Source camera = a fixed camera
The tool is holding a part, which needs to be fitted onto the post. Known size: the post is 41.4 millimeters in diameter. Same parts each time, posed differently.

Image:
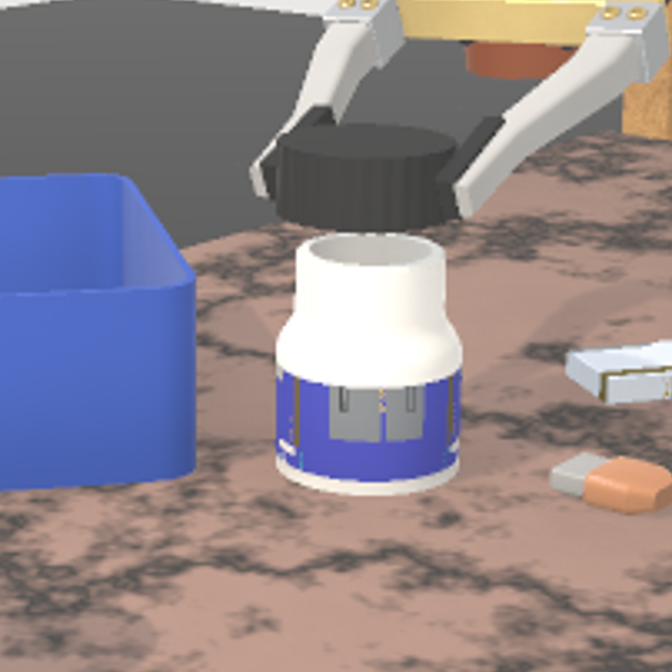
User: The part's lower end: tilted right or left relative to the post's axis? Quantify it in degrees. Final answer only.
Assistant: 0°

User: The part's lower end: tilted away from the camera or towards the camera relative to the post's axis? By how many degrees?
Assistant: 1° towards
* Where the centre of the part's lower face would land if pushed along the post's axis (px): [364, 251]
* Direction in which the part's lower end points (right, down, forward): [0.00, 0.96, 0.26]

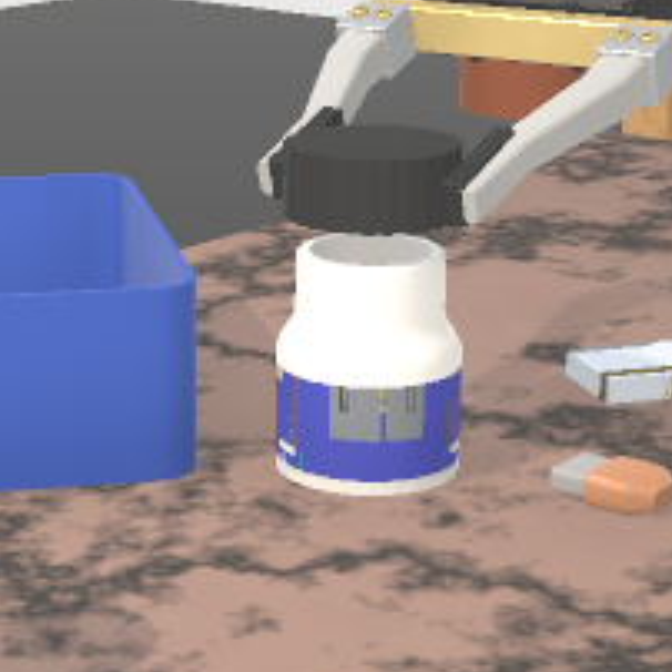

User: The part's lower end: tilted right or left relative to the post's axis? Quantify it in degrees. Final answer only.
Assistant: 0°

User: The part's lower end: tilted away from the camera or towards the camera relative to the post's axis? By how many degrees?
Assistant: 0°
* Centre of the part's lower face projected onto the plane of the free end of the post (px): [370, 249]
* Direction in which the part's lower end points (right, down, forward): [0.01, 0.96, 0.27]

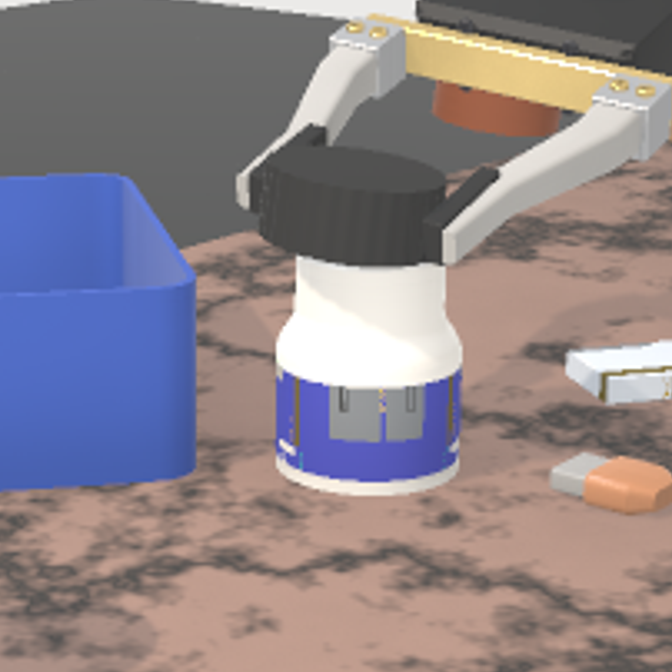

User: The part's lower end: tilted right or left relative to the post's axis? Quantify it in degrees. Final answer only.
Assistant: 7° left

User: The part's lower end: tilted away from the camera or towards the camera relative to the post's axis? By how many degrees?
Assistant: 1° away
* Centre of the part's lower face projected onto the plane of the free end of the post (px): [346, 261]
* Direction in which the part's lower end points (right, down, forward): [-0.10, 0.95, 0.30]

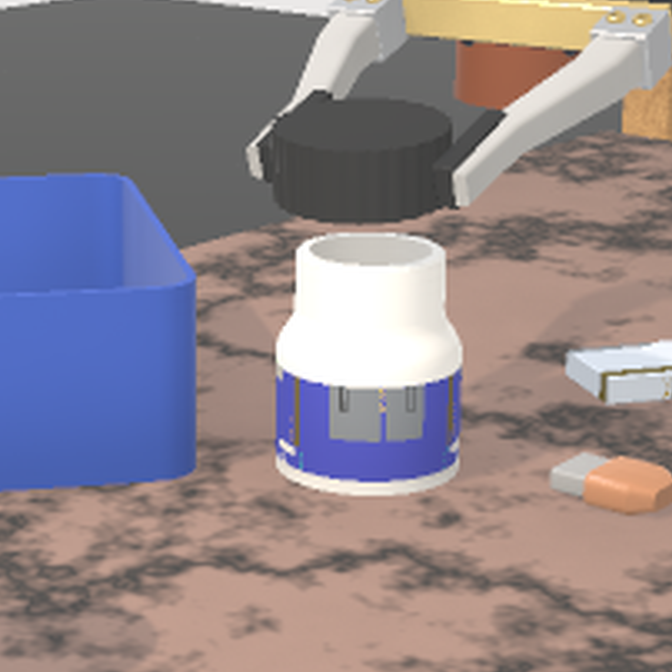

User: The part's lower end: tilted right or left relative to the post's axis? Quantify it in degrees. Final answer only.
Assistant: 2° right

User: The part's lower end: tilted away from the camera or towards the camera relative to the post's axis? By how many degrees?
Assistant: 6° away
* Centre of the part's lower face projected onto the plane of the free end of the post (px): [361, 252]
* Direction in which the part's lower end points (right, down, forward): [0.05, 0.93, 0.37]

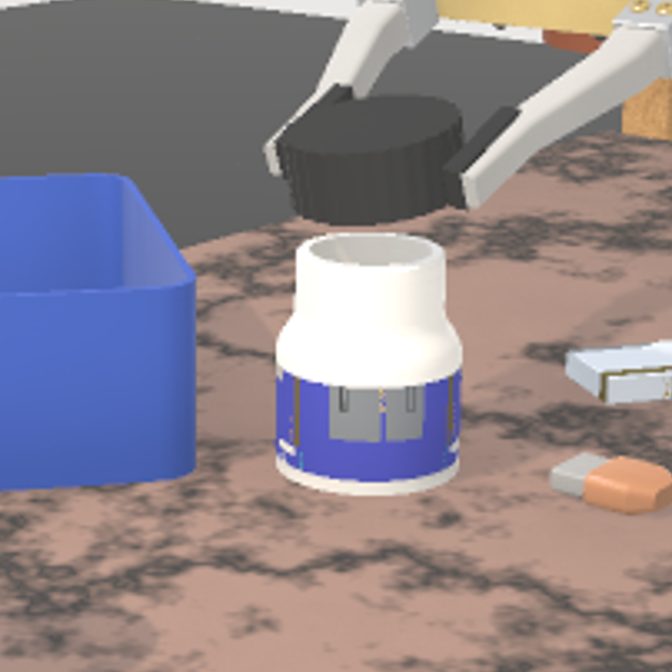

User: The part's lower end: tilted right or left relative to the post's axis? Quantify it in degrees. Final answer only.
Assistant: 8° right

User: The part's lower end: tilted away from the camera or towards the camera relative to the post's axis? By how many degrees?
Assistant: 7° away
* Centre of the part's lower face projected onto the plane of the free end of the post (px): [378, 251]
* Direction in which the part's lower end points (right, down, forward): [0.16, 0.92, 0.37]

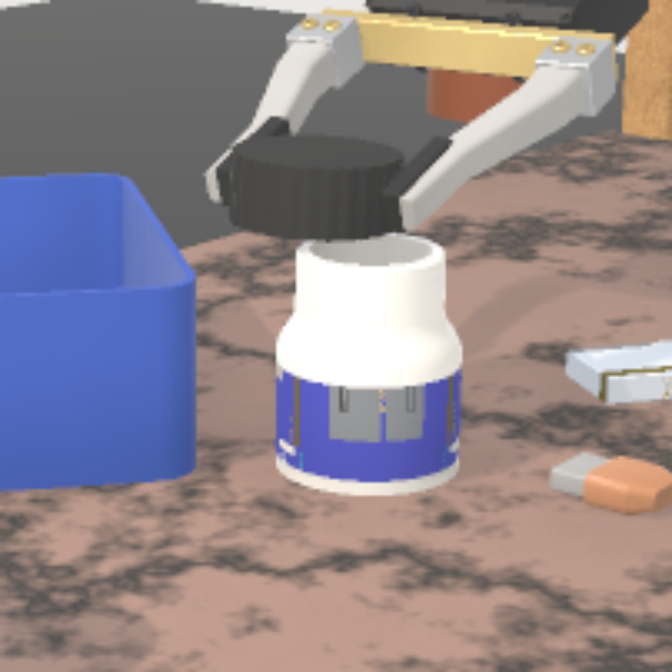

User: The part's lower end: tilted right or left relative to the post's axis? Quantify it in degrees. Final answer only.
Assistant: 2° left

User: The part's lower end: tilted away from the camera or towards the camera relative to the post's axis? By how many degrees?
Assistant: 1° towards
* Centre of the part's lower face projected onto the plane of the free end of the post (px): [313, 233]
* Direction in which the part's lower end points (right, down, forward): [-0.03, 0.96, 0.26]

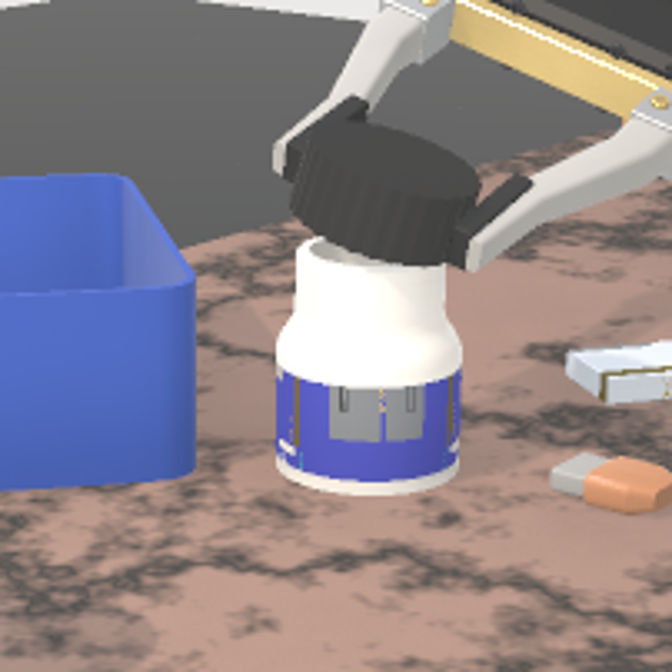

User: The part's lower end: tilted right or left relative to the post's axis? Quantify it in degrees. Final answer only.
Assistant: 16° left

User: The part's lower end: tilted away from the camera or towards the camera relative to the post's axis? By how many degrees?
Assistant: 8° away
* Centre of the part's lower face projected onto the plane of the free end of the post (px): [373, 251]
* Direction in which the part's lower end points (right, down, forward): [-0.25, 0.88, 0.41]
